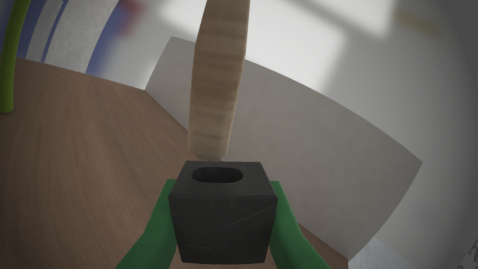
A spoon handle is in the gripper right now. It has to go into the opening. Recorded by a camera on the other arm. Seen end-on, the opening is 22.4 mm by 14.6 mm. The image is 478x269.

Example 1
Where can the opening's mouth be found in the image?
(216, 174)
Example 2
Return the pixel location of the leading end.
(206, 156)
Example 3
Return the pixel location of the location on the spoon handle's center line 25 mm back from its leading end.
(212, 102)
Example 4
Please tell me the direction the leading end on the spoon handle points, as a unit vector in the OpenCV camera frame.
[-0.17, 0.83, 0.53]
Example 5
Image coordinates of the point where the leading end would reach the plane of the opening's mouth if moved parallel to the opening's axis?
(207, 168)
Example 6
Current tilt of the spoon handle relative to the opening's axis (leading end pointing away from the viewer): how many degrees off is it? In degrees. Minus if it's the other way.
+19
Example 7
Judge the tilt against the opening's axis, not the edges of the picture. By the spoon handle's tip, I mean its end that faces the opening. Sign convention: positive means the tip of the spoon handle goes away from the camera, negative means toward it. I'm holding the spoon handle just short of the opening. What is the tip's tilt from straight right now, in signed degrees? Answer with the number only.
19
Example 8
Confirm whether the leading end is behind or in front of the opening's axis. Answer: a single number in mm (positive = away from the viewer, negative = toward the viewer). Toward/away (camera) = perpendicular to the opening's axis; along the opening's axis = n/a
+6
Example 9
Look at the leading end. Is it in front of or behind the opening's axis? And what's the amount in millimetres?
Behind, 6 mm
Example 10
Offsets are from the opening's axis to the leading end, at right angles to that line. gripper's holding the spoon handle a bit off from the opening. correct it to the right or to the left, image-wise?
to the right
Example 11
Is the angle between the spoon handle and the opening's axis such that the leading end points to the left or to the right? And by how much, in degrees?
Left, 5°
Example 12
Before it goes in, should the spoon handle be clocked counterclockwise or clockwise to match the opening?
counterclockwise
